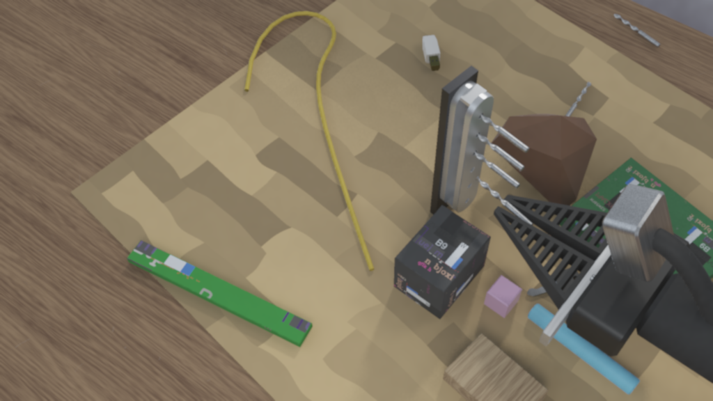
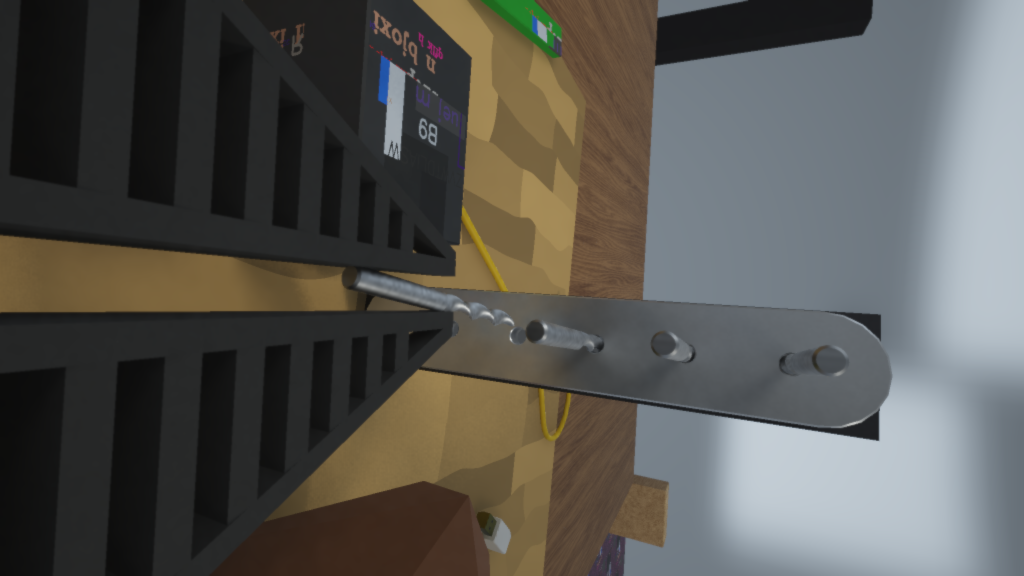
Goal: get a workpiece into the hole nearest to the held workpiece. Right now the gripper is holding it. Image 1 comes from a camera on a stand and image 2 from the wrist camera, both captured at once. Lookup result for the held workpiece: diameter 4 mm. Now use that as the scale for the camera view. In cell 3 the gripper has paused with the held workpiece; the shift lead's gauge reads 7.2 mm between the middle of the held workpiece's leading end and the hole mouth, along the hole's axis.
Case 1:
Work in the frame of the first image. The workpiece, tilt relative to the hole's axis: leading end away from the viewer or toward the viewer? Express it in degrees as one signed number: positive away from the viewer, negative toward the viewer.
-1

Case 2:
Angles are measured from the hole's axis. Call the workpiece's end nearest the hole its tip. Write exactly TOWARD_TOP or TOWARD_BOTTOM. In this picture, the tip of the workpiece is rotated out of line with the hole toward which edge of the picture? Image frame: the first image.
TOWARD_TOP

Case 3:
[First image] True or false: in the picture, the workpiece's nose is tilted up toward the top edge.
True

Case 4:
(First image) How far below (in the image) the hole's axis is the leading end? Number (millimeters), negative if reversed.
2.7

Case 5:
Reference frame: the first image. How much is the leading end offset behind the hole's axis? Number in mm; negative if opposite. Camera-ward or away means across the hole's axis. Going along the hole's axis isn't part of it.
-1.8

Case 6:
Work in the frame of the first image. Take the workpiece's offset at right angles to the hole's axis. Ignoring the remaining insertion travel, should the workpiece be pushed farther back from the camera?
Yes.
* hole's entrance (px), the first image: (472, 169)
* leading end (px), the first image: (476, 178)
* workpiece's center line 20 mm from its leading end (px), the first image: (497, 196)
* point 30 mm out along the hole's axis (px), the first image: (504, 194)
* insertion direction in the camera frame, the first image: [-0.69, -0.60, 0.41]
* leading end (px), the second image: (508, 321)
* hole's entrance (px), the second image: (518, 335)
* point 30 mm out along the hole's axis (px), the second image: (458, 325)
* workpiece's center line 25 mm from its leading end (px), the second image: (451, 304)
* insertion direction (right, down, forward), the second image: [0.41, 0.16, 0.90]
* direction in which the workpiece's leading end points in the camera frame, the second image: [0.45, 0.19, 0.87]
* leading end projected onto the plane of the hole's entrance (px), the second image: (520, 323)
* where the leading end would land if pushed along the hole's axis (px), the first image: (469, 172)
